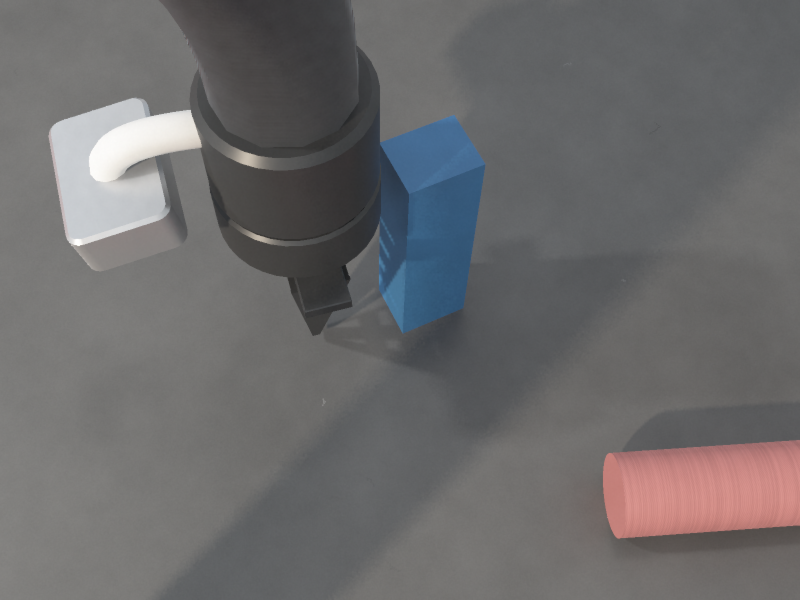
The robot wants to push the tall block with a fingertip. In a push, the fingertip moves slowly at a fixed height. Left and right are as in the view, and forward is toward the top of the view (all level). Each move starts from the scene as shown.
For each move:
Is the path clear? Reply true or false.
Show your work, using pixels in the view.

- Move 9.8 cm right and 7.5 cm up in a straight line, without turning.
Path of the gripper's tip: (314, 327) to (518, 254)
Height above the table: 0.7 cm to 8.2 cm
After 1.0 cm, the body of the gripper hits the tall block at (392, 164).
Answer: false

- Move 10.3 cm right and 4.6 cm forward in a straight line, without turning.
Path of the gripper's tip: (314, 327) to (507, 253)
Height above the table: 0.7 cm to 0.7 cm
After 0.7 cm, the body of the gripper hits the tall block at (388, 158).
Answer: false

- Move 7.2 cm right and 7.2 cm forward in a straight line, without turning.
Path of the gripper's tip: (314, 327) to (449, 213)
Height above the table: 0.7 cm to 0.7 cm
After 0.9 cm, the body of the gripper hits the tall block at (386, 152).
Answer: false
